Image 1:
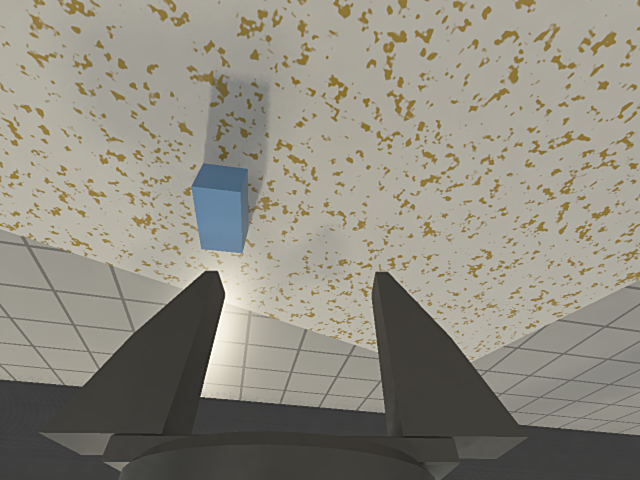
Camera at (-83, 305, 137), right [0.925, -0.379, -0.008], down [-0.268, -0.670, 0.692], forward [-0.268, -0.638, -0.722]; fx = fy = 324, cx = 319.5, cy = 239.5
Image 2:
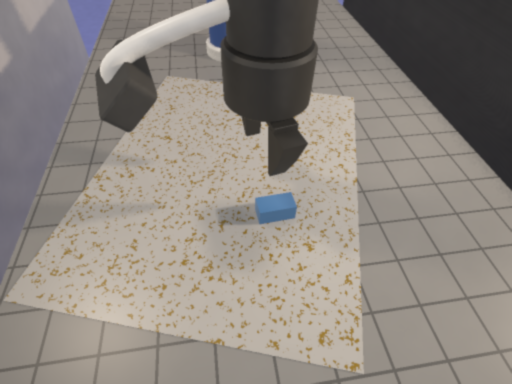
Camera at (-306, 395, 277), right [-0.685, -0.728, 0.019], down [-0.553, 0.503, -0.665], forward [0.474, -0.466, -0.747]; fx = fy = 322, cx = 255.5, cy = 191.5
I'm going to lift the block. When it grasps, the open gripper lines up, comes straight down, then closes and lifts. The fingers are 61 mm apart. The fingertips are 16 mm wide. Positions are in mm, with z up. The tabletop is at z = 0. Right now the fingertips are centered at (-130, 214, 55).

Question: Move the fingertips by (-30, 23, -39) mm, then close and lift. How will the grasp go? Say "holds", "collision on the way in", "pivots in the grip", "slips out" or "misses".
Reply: holds
